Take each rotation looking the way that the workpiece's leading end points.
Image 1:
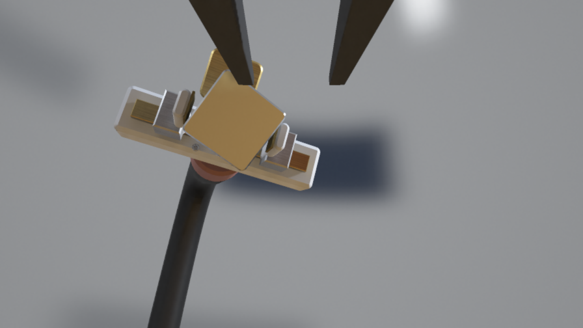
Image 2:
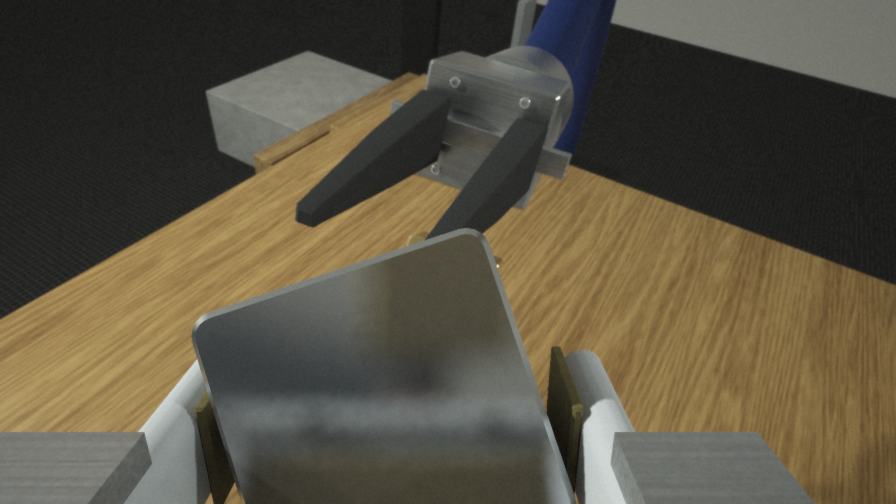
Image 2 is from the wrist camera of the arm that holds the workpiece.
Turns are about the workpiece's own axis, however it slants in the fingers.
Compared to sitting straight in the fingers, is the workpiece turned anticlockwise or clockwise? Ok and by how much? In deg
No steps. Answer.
18.5° anticlockwise
